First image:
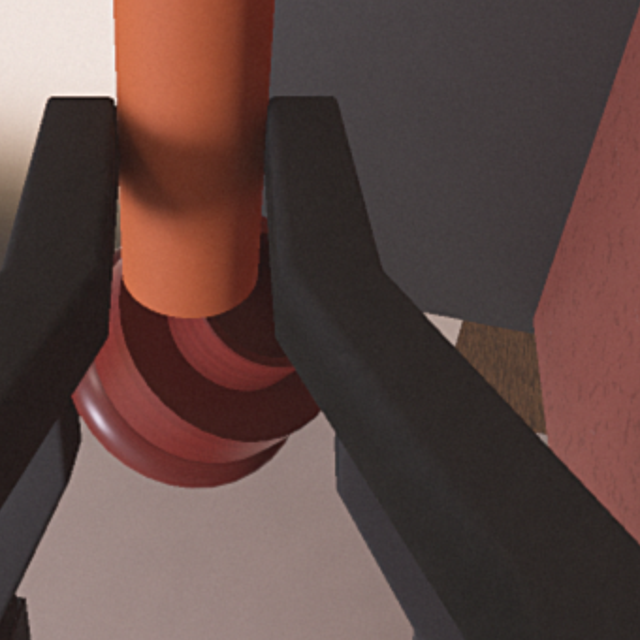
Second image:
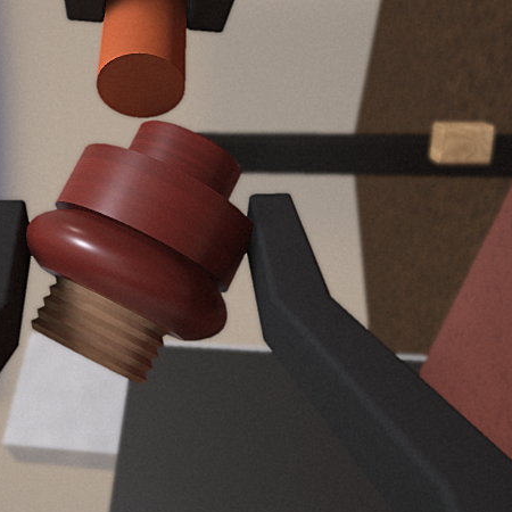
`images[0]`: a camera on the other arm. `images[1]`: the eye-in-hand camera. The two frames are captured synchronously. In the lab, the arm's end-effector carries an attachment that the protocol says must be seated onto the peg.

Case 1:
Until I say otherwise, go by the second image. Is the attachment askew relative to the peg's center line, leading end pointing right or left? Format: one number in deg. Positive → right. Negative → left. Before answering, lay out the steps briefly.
Leading end at [190, 150]
30 mm back along its center line: [119, 288]
If it were straight, that would be at [189, 288]
The difference has a component of 69.8 px left
At about 5.65 px/mm, that's 69.8 / 5.65 = 12.4 mm
Its back end leans asin(12.4 / 30) = 24° that way, so its leading end points right
Answer: 24

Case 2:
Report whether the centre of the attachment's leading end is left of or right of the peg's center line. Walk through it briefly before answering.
Leading end at [190, 150], peg at [140, 87]
Gap along the axis ≈ 9.6 mm
Pushed straight on, it lands at [191, 113]
Its miss has a component of 51.2 px right
Scale that way ≈ 5.09 px/mm
Offset = 51.2 / 5.09 = 10.1 mm
Answer: right

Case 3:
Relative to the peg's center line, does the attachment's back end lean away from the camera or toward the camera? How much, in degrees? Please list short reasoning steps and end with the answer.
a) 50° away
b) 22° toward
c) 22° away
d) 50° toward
If it were straight, the attachment would be seen about 50° from end-on
It's seen about 72° from end-on
Its back end leans 72 - 50 = 22° away from the camera, so its leading end points toward the camera
Answer: c

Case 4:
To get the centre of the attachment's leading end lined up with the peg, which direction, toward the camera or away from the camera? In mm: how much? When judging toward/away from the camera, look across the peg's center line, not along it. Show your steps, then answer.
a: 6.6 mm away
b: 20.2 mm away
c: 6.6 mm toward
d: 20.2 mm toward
The second image: leading end at [190, 150], peg at [140, 87]
The first image: leading end at [266, 292], peg at [190, 269]
Let g be the gap along the axis, d the offset away from the second image's camera, and s the offset to the right in the second image
s ≈ 10.1 mm
In the second image it looks 11.1 mm out along the axis: 0.71 g + 0.71 d - 0.04 s = 11.1
In the first image it looks 3.0 mm out along the axis: 0.73 g - 0.68 d + 0.05 s = 3.0
Solving: g = 9.6 mm, d = 6.6 mm
Answer: c

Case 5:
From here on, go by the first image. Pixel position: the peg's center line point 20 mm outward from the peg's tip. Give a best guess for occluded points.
[188, 376]

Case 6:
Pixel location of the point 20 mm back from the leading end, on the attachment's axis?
[207, 340]

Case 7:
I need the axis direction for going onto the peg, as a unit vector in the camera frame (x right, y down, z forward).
[0.01, -0.81, -0.59]

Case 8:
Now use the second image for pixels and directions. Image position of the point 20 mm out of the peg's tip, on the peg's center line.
[135, 169]

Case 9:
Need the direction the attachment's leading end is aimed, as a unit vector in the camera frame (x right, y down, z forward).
[0.45, -0.88, 0.16]

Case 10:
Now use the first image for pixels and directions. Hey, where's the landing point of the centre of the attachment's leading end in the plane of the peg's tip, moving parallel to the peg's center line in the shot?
[270, 239]

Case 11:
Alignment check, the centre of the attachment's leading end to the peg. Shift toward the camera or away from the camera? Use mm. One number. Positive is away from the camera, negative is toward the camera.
-6.5

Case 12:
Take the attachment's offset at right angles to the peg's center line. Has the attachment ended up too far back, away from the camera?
Yes
